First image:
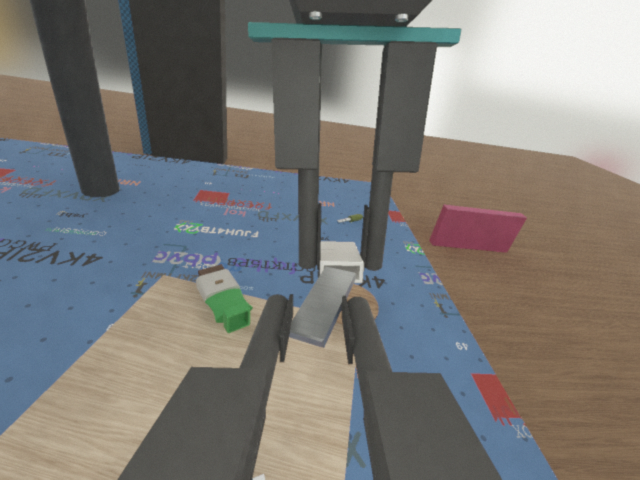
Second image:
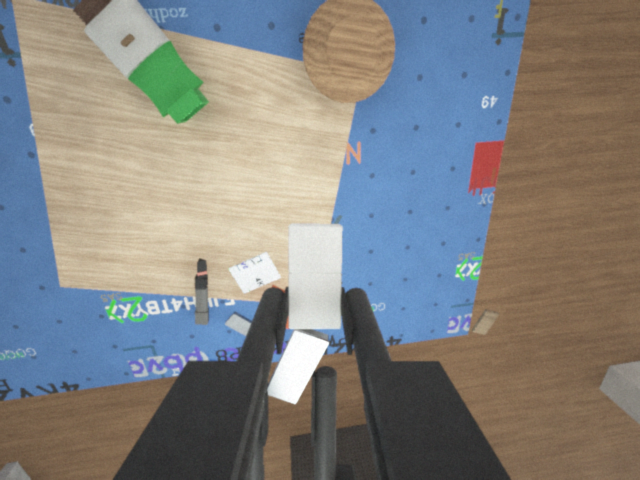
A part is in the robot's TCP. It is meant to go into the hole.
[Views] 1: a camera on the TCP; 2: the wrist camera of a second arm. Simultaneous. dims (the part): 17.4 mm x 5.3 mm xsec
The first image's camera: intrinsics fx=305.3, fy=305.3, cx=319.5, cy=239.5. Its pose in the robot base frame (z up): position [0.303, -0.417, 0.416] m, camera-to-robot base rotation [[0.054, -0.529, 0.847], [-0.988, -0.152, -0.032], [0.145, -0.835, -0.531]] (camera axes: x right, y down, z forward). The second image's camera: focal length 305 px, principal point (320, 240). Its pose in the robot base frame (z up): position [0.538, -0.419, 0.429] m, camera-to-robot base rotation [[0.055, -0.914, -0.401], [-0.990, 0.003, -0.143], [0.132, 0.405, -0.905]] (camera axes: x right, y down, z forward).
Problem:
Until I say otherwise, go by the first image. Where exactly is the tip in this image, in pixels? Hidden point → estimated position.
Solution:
(340, 272)
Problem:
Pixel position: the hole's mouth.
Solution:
(341, 272)
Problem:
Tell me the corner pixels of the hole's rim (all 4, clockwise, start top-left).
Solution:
(323, 264), (360, 265), (359, 279), (323, 278)
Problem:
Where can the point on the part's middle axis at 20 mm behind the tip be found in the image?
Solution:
(328, 296)
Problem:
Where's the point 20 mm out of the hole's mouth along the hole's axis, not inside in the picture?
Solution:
(344, 285)
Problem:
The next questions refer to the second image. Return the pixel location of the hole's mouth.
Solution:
(314, 323)
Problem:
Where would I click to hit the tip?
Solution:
(313, 331)
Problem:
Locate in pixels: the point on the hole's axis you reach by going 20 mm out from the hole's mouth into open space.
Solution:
(314, 363)
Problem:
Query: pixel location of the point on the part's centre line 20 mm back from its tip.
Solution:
(298, 359)
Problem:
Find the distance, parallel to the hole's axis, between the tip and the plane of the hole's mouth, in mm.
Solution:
3.6 mm
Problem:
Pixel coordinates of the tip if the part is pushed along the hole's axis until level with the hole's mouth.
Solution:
(313, 324)
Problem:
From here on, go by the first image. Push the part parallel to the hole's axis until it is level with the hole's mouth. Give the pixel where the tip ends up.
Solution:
(340, 270)
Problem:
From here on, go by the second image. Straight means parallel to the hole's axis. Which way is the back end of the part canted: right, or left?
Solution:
It's canted left.
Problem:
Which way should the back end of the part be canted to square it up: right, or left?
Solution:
It should be canted right.
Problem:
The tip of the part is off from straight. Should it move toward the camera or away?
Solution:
away
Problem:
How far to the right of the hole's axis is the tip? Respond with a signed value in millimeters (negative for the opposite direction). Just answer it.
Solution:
-0.8
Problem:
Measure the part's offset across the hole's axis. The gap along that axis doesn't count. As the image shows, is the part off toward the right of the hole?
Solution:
No
